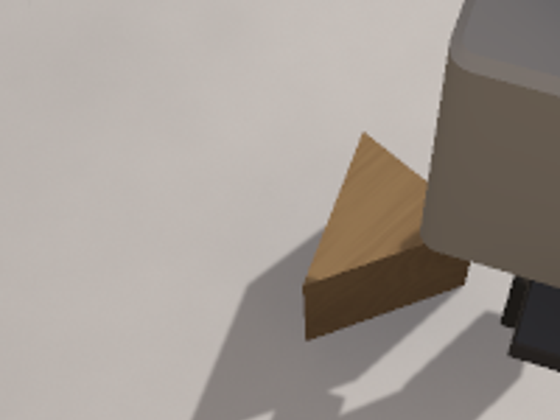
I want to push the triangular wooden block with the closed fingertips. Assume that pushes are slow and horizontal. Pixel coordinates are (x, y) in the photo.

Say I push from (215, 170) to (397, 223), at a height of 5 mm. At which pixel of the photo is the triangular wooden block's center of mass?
(379, 244)

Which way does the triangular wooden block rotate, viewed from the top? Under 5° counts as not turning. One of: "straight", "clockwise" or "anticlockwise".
clockwise
